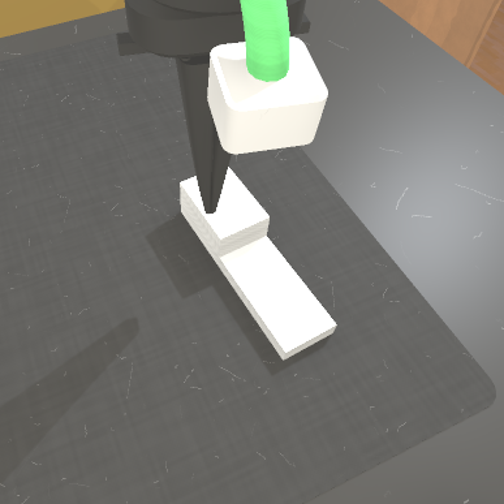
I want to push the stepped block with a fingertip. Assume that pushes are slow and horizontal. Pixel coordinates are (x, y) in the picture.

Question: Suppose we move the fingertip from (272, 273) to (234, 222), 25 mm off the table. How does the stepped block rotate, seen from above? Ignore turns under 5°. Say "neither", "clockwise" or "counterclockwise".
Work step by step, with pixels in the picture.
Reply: In the picture, it goes mostly up.
The center of mass is at (238, 238). Projected to the push's height, it's at (239, 229).
The push's line passes through the center of mass.
Pushing up, through the center of mass, slides it with almost no turn.
Answer: neither
